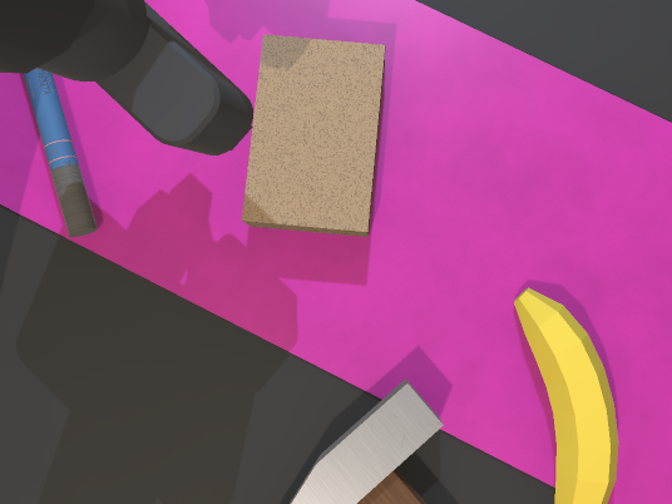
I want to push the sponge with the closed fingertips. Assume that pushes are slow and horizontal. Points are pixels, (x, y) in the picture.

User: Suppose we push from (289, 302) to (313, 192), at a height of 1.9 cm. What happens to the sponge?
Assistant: It slides along with almost no turn.
